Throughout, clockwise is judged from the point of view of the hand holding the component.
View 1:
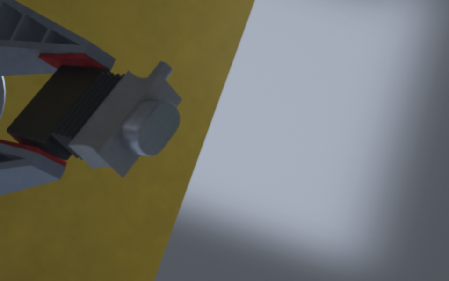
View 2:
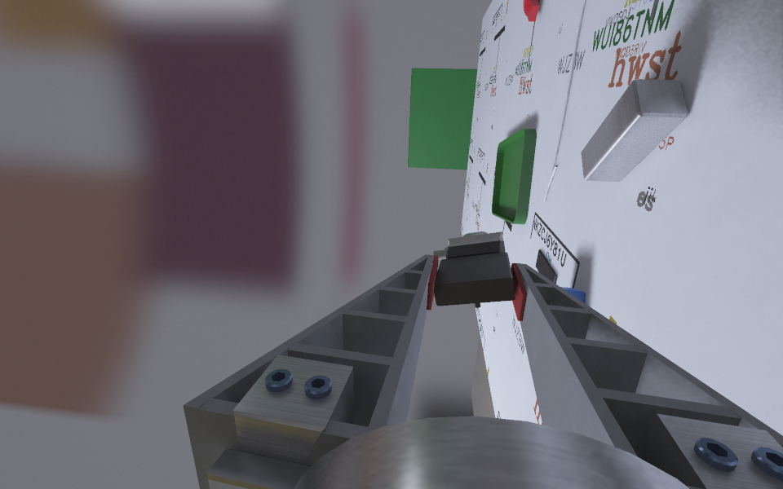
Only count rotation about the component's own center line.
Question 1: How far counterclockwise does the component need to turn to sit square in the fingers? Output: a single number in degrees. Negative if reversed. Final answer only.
-14
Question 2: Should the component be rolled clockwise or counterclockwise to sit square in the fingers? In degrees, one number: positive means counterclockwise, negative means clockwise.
-14
